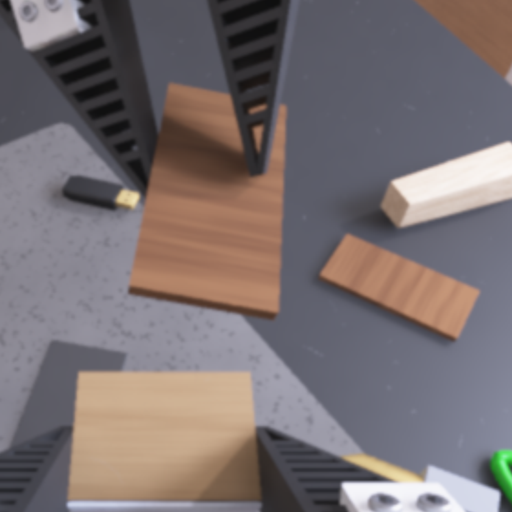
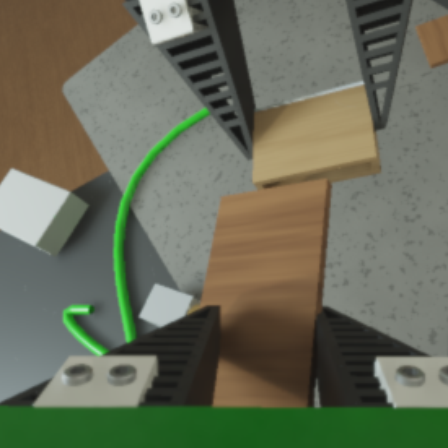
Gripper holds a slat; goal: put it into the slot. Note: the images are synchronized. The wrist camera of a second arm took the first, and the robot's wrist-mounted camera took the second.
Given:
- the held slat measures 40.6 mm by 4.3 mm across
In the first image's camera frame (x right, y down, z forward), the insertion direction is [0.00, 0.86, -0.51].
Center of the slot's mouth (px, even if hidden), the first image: (164, 381)
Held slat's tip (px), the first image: (202, 303)
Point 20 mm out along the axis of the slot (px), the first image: (164, 321)
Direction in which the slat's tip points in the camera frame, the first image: [-0.13, 0.86, -0.50]
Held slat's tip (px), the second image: (274, 190)
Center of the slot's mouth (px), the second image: (316, 177)
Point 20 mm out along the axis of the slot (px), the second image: (318, 224)
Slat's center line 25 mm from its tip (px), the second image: (264, 257)
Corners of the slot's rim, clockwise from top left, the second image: (261, 184), (370, 161), (373, 170), (266, 192)
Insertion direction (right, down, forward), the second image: [0.00, -0.87, 0.49]
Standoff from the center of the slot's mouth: 14.3 mm
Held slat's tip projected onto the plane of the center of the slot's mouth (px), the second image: (274, 156)
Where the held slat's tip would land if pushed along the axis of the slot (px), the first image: (204, 349)
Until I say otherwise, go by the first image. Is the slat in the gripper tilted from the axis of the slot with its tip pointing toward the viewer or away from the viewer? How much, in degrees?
0 deg
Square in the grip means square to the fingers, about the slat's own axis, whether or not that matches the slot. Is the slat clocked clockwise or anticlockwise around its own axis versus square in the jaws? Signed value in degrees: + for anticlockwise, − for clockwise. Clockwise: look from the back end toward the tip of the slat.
29
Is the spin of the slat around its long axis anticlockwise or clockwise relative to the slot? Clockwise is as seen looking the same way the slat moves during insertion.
Anticlockwise
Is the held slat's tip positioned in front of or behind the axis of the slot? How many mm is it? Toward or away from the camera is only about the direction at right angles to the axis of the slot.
17.4 mm in front
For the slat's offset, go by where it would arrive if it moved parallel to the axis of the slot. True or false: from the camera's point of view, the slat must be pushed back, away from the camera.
True
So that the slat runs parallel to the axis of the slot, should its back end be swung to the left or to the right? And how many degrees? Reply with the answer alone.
7 deg left
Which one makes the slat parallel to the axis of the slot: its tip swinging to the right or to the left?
Right
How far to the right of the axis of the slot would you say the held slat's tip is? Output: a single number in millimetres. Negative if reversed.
10.9
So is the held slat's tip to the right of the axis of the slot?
Yes
